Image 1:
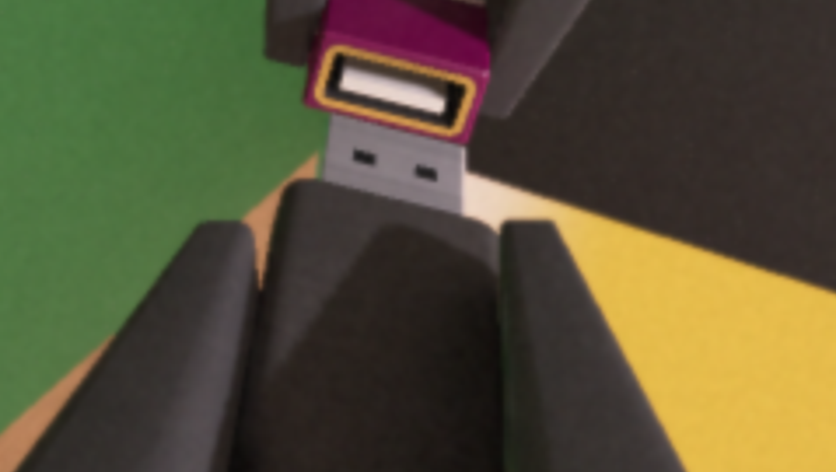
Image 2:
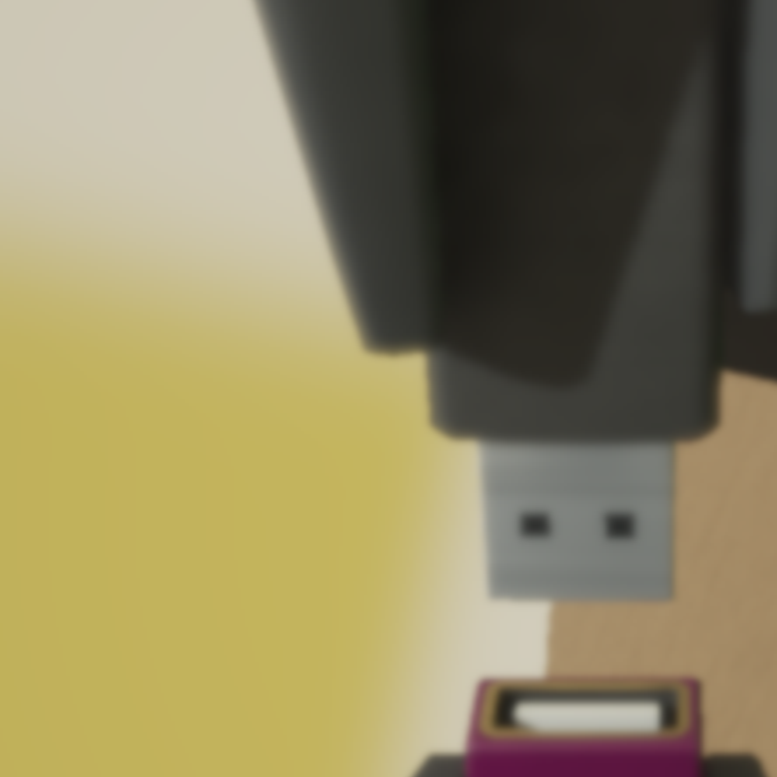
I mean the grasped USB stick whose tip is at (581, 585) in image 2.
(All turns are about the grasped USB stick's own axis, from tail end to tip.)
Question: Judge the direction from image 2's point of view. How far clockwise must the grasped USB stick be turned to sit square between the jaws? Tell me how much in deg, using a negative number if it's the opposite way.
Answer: -17
